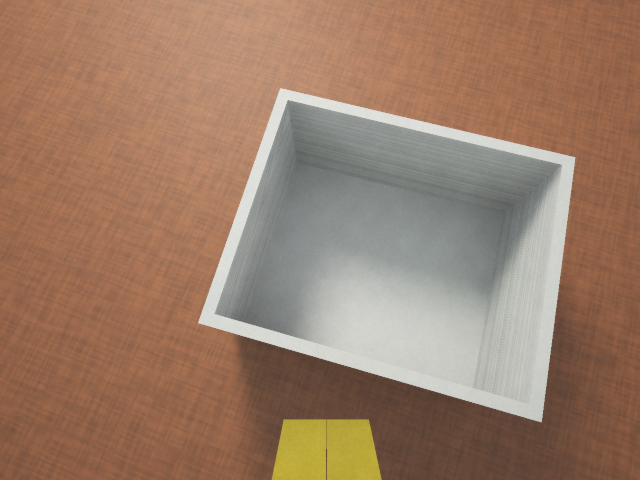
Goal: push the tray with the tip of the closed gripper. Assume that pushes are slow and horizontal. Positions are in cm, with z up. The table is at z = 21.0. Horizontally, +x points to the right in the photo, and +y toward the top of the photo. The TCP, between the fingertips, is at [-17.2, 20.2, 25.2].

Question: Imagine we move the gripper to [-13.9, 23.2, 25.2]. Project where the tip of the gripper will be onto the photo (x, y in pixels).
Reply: [426, 340]

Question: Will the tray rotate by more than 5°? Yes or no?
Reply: Yes

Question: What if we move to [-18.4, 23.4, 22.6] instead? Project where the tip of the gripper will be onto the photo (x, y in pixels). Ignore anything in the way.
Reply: [294, 339]

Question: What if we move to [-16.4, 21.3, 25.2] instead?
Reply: [352, 403]

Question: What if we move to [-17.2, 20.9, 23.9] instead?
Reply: [326, 411]
